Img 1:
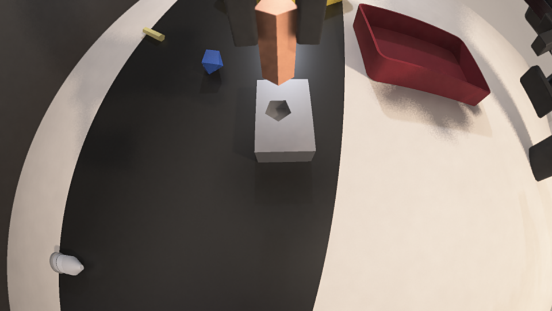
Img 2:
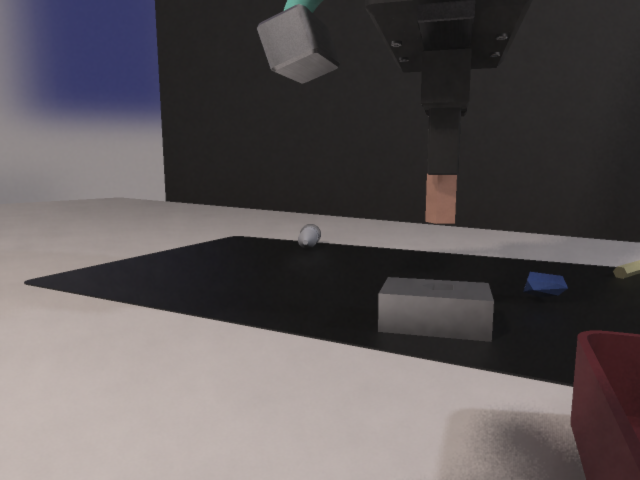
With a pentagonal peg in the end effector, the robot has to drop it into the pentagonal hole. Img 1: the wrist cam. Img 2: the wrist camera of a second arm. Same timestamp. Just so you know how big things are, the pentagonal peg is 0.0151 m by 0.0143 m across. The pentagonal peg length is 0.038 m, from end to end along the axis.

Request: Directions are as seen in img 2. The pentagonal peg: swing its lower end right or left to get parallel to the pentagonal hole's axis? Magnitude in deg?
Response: 0 deg
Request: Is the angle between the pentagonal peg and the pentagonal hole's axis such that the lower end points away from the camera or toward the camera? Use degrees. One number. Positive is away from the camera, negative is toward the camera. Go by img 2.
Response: 0
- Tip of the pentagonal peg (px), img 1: (278, 73)
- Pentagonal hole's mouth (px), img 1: (278, 109)
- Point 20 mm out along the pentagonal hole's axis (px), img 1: (277, 89)
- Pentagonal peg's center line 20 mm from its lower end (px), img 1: (277, 41)
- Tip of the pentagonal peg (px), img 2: (441, 222)
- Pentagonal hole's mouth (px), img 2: (439, 286)
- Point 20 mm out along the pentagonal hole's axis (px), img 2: (440, 248)
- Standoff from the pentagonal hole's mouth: 33.2 mm
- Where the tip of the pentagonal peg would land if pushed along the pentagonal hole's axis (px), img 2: (439, 286)
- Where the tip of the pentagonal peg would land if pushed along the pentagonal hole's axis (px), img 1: (278, 109)
